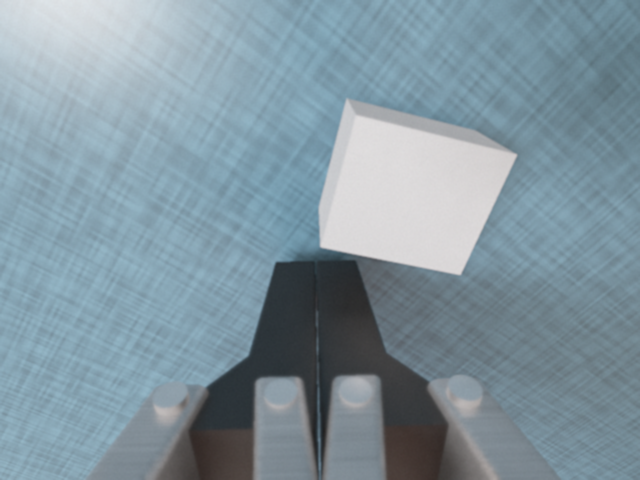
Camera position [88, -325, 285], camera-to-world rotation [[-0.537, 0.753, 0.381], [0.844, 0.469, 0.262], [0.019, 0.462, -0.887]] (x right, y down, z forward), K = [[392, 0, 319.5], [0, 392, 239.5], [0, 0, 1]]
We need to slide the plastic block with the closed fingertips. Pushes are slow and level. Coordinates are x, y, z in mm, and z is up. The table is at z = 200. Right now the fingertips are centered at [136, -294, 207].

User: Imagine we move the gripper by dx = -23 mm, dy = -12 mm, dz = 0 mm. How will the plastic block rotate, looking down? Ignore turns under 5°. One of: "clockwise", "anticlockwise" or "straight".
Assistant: clockwise

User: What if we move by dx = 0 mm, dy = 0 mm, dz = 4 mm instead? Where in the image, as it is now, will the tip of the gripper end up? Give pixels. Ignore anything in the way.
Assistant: [316, 308]

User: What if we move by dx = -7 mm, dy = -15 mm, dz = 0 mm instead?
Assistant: [277, 249]

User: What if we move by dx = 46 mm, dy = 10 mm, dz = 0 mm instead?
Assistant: [262, 420]

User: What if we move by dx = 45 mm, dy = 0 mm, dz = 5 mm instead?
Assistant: [229, 420]

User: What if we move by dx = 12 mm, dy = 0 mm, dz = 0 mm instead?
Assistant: [291, 330]
